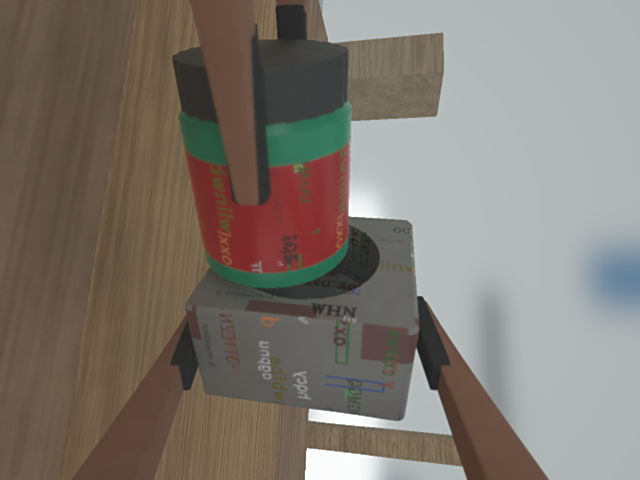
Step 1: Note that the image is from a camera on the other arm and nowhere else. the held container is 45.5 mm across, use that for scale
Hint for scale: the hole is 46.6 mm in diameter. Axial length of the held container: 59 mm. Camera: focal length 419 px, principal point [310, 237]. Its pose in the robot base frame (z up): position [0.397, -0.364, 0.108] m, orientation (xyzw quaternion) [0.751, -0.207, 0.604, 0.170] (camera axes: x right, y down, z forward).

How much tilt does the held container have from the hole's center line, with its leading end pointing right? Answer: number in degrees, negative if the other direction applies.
1
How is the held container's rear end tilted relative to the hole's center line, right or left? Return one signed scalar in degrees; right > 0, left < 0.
-1
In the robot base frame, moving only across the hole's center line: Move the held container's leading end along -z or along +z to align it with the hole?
+z
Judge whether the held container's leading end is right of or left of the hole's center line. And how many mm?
9.6 mm left
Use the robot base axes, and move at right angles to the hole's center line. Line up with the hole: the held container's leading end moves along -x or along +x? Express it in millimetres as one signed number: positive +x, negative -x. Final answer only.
0.7
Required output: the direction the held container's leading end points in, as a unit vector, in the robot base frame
[0.02, -1.00, -0.08]
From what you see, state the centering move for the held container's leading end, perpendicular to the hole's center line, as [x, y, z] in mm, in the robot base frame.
[0.7, -0.9, 9.7]
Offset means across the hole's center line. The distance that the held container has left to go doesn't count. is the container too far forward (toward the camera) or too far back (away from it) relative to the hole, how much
too far back, 1.7 mm
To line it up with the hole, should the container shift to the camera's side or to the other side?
the camera's side
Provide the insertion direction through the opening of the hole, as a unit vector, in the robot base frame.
[0.00, -1.00, -0.09]
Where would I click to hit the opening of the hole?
[307, 253]
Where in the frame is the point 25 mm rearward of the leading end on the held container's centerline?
[271, 176]
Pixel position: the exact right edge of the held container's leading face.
[340, 244]
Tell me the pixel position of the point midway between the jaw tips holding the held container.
[278, 157]
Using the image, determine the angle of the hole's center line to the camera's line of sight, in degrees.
56
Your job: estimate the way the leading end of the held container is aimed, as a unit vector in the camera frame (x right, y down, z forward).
[0.03, 0.84, 0.54]
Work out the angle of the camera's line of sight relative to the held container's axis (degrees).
56
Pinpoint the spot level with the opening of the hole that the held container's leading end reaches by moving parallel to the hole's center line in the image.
[277, 251]
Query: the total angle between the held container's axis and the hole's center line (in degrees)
1
